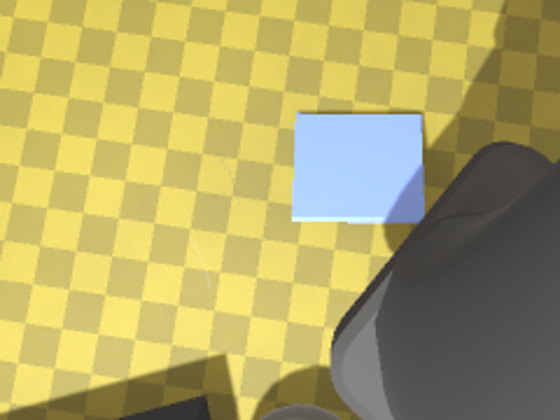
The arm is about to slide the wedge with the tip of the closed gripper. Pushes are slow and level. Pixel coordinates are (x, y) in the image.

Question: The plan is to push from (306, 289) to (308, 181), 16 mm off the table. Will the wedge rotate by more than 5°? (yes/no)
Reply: yes
